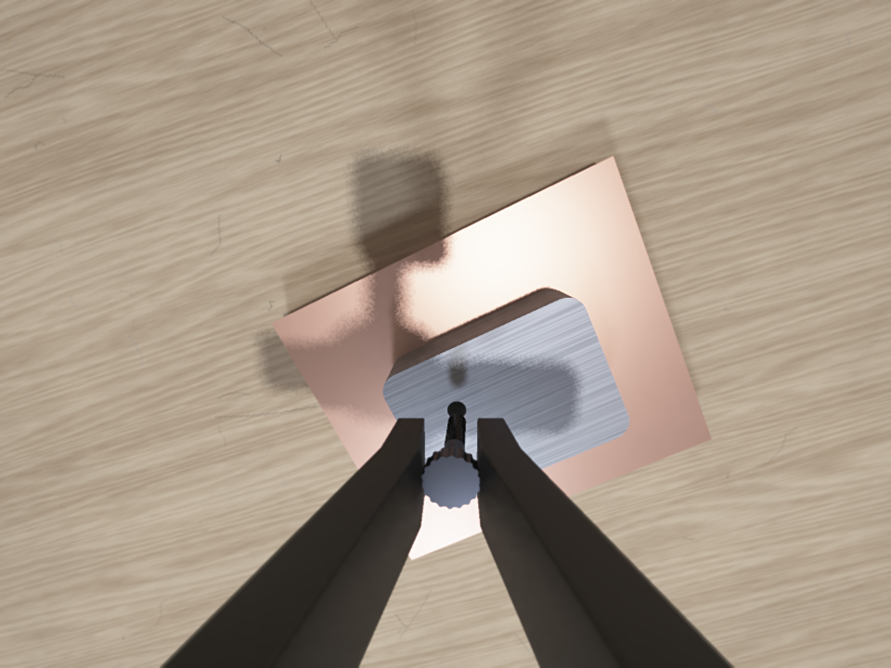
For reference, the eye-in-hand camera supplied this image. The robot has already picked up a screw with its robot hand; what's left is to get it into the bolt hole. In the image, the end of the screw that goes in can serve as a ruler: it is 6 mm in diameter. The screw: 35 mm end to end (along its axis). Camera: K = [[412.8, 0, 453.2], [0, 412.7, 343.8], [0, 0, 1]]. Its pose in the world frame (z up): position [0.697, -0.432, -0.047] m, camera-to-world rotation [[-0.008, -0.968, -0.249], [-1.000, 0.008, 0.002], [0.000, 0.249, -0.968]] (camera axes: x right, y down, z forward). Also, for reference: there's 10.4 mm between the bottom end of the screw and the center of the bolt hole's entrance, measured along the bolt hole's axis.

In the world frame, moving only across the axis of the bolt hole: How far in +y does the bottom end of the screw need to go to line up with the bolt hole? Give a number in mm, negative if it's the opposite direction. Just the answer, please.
0.0

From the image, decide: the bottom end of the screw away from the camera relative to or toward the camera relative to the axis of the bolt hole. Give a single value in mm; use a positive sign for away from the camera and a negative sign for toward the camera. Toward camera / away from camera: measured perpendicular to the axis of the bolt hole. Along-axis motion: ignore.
-0.6

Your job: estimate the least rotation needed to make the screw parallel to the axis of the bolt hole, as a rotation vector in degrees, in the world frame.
[3, 0, 0]

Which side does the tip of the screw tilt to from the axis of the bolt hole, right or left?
right

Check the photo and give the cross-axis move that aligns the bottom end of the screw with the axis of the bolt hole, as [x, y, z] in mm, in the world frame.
[-0.6, 0.0, 0.0]

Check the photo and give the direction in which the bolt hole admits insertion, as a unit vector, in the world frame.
[0.00, 0.00, -1.00]

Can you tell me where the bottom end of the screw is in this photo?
[457, 421]

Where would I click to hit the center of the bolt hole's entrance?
[456, 410]

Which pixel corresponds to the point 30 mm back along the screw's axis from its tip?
[451, 472]

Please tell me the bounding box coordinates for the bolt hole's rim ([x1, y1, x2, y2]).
[447, 401, 466, 419]

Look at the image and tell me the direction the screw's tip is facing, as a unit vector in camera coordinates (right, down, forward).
[0.05, -0.25, 0.97]

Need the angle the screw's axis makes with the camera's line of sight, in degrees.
25 degrees

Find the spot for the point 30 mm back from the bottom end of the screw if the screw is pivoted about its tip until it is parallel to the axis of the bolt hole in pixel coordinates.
[458, 473]

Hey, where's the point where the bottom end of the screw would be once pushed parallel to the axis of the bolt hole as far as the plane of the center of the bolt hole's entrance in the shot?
[456, 408]

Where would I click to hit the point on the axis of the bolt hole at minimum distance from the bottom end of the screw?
[457, 423]
